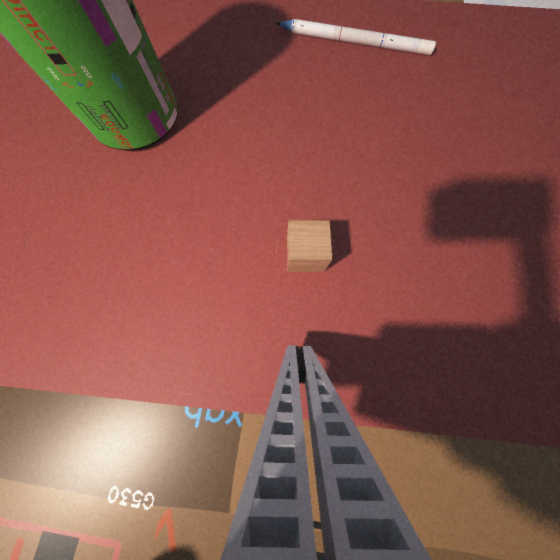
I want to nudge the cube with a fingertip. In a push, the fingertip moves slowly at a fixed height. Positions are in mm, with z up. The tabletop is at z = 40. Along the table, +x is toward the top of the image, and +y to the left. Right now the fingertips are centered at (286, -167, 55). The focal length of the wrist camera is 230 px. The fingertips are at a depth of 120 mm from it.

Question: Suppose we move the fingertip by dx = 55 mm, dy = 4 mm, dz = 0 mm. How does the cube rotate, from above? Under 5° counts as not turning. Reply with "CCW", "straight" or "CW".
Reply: CW
